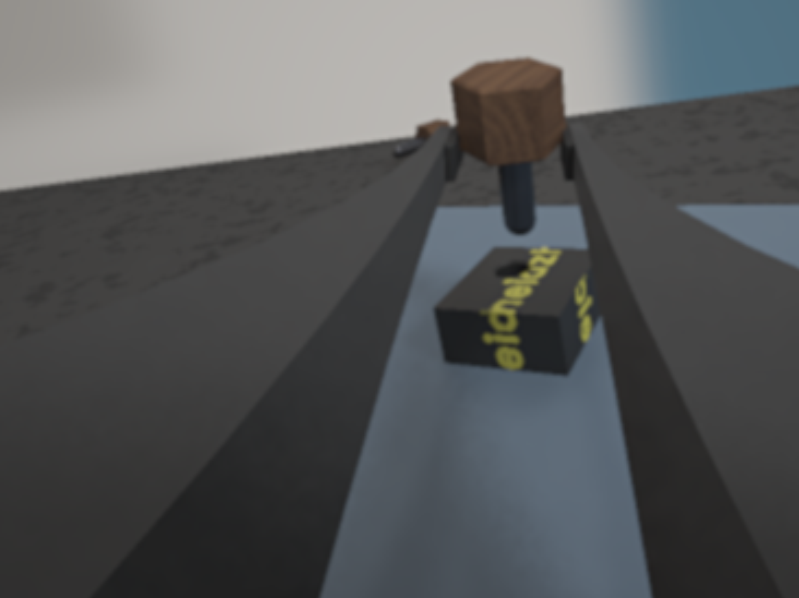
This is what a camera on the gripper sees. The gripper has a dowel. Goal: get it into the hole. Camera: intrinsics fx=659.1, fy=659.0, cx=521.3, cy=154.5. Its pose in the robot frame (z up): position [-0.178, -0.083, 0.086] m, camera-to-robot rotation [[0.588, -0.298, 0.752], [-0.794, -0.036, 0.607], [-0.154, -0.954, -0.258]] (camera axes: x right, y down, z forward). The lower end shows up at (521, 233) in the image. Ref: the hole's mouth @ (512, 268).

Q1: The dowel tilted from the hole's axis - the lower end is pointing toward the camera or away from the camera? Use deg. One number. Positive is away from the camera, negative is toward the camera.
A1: 9.8
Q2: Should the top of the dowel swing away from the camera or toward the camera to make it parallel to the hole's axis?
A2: away
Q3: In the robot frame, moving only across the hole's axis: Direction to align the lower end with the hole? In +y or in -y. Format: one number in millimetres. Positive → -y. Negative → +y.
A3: -9.1
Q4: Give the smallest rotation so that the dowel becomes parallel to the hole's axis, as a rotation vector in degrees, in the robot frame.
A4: [-9, 5, 0]
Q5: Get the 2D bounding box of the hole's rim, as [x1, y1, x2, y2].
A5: [494, 260, 529, 276]
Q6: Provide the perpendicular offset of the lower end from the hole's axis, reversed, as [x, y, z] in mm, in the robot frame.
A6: [5.8, 9.1, 0.0]
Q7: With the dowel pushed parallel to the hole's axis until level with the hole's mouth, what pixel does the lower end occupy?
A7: (530, 286)
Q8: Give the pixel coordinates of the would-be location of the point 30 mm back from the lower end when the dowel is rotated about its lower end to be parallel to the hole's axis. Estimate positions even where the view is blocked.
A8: (496, 86)
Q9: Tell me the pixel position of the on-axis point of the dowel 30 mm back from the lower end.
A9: (508, 91)
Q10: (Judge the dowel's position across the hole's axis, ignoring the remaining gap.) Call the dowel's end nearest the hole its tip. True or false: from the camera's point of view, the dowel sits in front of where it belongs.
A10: True
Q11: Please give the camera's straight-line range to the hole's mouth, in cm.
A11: 14.7 cm
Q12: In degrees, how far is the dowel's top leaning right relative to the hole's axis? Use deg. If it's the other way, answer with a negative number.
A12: 3.5
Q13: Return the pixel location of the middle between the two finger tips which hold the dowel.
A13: (511, 139)
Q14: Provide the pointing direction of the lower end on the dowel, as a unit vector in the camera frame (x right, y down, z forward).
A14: [0.08, 0.91, 0.42]
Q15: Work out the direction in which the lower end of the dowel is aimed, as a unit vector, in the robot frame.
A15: [0.09, 0.16, -0.98]
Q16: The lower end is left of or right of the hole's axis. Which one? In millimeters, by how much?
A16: right, 3.1 mm
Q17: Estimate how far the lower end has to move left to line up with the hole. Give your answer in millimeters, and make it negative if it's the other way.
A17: 3.1
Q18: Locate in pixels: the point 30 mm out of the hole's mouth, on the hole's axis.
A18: (489, 137)
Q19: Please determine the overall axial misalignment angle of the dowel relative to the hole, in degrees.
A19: 10.4 degrees
